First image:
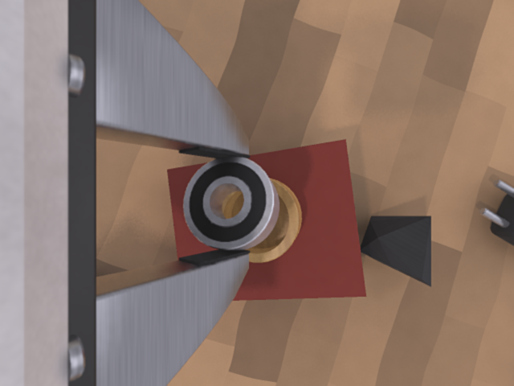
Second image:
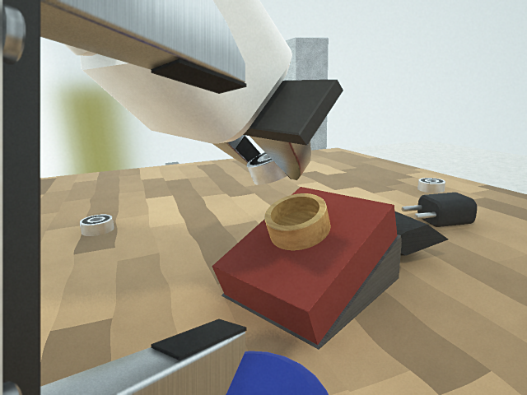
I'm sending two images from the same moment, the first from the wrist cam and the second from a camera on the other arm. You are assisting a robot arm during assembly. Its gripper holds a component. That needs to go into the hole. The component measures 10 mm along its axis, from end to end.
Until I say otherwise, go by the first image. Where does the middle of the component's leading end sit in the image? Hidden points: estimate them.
(237, 207)
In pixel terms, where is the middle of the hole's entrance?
(255, 219)
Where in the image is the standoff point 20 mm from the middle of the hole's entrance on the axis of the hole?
(239, 225)
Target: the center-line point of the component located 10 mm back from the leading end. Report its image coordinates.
(226, 200)
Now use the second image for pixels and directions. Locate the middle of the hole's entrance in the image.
(294, 210)
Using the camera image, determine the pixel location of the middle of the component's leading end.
(277, 172)
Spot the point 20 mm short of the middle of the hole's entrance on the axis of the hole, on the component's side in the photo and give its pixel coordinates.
(286, 179)
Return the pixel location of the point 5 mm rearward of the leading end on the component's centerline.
(273, 164)
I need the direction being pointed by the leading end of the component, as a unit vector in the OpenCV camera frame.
[0.39, 0.87, 0.31]
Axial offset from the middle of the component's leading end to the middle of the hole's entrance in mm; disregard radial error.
22.5 mm
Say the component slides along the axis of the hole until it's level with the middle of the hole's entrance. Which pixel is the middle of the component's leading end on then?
(286, 207)
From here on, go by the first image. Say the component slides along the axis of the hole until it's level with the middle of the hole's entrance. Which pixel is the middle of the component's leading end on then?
(255, 203)
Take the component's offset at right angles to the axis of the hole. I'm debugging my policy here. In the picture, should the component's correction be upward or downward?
Downward
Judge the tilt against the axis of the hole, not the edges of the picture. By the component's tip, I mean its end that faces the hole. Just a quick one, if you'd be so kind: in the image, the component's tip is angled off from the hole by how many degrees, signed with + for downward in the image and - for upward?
+12°
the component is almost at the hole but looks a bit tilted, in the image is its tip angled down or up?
its tip is angled down.
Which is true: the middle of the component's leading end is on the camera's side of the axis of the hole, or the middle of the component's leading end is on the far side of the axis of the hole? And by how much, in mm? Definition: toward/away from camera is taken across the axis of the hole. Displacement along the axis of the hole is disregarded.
camera's side, 1.9 mm
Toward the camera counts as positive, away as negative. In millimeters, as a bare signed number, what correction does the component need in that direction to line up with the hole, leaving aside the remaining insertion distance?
-1.9
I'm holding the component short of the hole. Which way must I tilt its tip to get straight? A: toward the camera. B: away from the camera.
A
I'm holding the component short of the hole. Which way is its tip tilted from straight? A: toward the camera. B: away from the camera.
B
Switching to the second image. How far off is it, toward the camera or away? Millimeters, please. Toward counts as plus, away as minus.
-5.1 mm
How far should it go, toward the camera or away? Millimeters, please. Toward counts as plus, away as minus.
+5.1 mm
